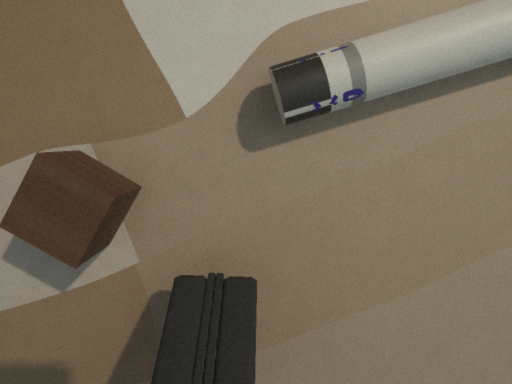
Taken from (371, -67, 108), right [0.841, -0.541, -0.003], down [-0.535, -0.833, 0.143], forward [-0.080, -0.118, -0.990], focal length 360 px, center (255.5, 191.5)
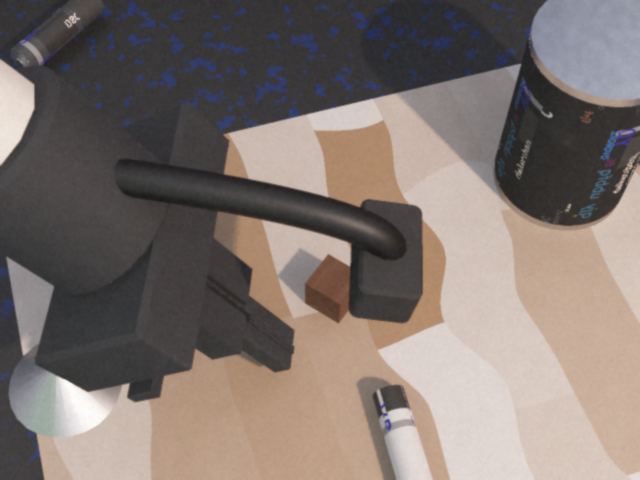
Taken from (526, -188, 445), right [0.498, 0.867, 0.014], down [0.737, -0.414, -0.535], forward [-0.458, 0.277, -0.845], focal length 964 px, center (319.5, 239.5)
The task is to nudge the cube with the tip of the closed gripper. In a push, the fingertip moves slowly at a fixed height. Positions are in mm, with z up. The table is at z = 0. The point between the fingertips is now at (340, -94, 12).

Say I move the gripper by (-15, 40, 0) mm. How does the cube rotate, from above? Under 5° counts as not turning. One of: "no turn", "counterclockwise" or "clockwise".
counterclockwise

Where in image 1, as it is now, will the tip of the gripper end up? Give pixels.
(88, 194)
